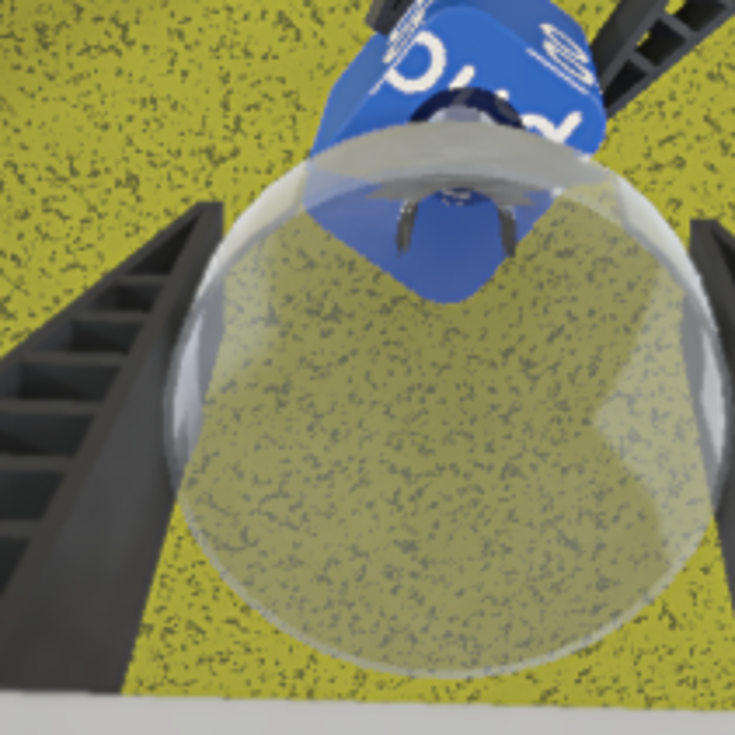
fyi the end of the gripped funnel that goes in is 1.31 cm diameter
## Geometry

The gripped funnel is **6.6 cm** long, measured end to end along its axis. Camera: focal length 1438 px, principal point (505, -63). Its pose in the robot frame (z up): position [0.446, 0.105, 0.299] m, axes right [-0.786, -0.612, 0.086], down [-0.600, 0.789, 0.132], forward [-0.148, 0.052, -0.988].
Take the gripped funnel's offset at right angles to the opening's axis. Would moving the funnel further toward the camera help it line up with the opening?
No

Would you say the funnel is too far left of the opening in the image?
Yes

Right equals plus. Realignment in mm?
0.7 mm

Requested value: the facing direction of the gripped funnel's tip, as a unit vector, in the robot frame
[0.00, -0.11, -0.99]

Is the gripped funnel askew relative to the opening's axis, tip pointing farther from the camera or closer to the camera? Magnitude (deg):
0.4° farther

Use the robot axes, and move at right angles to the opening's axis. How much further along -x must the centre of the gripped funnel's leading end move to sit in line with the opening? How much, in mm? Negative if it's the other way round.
+1.4

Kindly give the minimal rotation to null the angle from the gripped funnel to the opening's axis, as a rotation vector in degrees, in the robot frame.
[0, 0, 0]
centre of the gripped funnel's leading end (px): (460, 145)
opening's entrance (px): (465, 146)
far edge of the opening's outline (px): (463, 205)
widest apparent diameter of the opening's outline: 126 px
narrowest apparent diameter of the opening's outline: 118 px
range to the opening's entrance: 18.8 cm
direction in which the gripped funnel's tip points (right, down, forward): [-0.02, -0.21, 0.98]
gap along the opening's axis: 3.5 mm
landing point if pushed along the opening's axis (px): (460, 135)
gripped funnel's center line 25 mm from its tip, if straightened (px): (457, 227)
